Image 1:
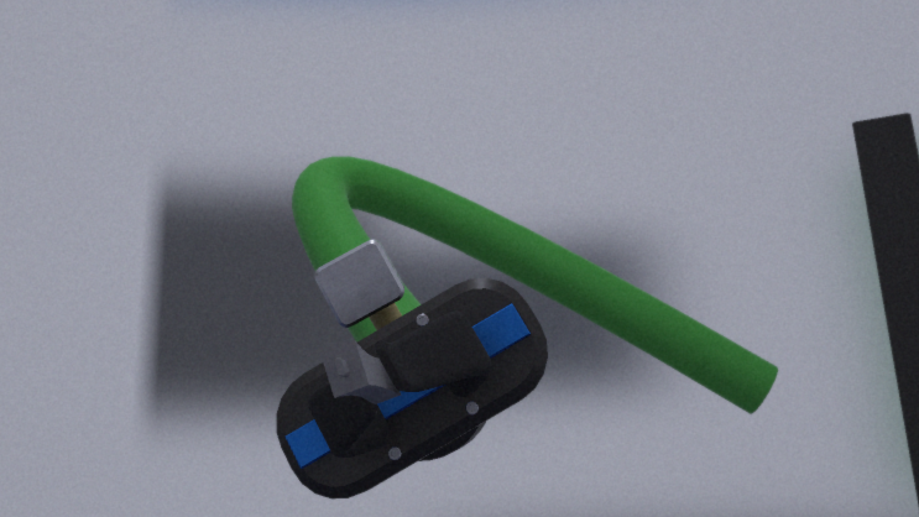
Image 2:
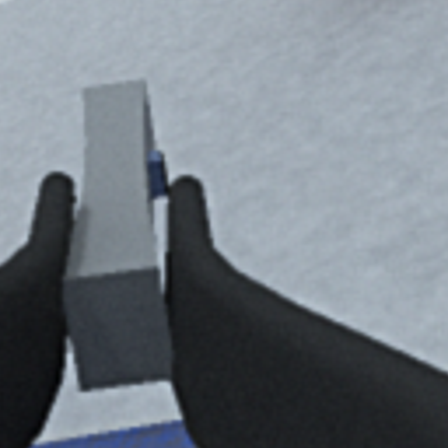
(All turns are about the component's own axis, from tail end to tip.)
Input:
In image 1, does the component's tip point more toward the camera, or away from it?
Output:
toward
